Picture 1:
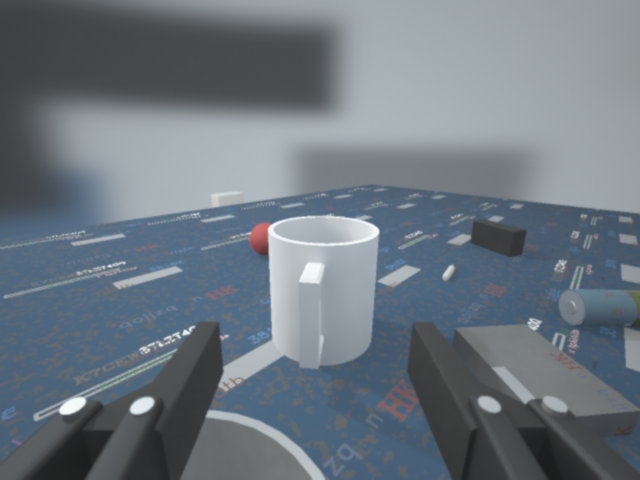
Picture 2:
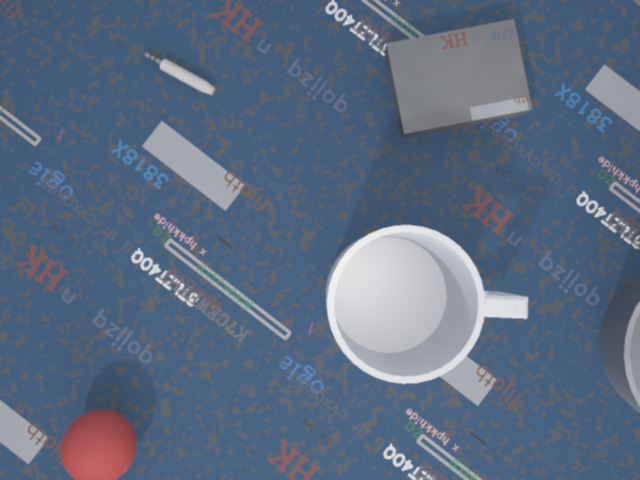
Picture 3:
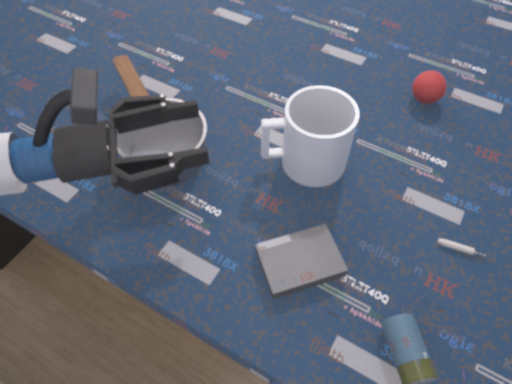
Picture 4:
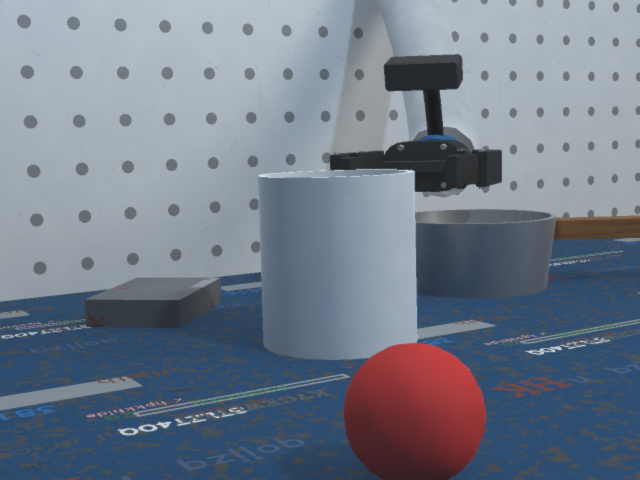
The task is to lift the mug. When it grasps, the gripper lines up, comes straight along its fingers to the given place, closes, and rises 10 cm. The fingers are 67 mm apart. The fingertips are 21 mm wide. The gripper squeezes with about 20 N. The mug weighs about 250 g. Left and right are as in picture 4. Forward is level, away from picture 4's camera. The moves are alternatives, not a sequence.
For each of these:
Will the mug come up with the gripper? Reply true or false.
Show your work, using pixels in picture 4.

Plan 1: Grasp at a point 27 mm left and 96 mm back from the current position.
Open fingertips: [309, 182] and [420, 180]
Their height above the table: 87 mm
Way in: clear.
The fingers overlap it by 31 mm from their tips.
Width at the pads: 13 mm
Once gripped, the pads press on it head-on.
Weight: about 250 g
Center of mass: [342, 269]
The pads can hold that.
Answer: true

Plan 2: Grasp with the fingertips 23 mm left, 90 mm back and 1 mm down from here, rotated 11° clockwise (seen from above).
Open fingertips: [320, 182] and [424, 182]
Their height above the table: 85 mm
Way in: clear.
The fingers overlap it by 23 mm from their tips.
Width at the pads: 11 mm
Once gripped, the pads press on it head-on.
Weight: about 250 g
Center of mass: [342, 269]
The pads can hold that.
Answer: true
